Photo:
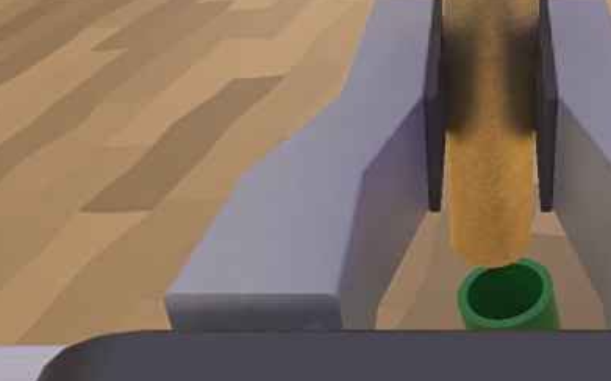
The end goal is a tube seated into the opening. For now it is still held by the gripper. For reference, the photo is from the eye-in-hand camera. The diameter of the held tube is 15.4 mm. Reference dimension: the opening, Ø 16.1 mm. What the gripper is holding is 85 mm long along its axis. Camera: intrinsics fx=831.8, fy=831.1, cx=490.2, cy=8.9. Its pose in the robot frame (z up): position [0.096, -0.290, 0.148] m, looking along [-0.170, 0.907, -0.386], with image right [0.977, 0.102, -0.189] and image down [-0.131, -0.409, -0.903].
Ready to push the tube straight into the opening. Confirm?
Not yet. Tilt the tube's back end 9.4° left and 10.1° away from the camera, pivoting on its bottom. Shift the tube 4.5 mm away from the camera. Then guide it straight in.

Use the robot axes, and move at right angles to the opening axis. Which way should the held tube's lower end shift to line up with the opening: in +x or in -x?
-x

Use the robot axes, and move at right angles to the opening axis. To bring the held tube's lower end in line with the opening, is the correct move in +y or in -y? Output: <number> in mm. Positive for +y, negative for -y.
4.4

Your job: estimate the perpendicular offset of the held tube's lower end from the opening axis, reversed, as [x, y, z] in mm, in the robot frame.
[-0.9, 4.4, 0.0]

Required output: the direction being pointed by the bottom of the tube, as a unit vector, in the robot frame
[-0.20, 0.13, -0.97]

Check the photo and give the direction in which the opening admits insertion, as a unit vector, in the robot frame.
[0.00, 0.00, -1.00]

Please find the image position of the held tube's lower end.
(490, 236)

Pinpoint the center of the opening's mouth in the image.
(504, 290)

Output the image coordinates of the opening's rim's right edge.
(542, 280)

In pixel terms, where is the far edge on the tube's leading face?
(485, 207)

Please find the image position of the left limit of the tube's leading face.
(451, 241)

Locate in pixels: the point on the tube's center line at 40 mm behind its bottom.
(490, 66)

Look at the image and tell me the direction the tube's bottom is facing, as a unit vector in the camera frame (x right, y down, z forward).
[0.00, 0.85, 0.52]

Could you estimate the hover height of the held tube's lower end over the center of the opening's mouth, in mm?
17.5 mm

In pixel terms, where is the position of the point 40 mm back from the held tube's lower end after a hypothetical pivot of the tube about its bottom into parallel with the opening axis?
(447, 52)

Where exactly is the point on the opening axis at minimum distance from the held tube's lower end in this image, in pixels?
(488, 221)

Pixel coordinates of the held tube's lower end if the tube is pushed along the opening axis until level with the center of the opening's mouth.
(507, 306)

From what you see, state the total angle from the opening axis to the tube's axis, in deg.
13.8°
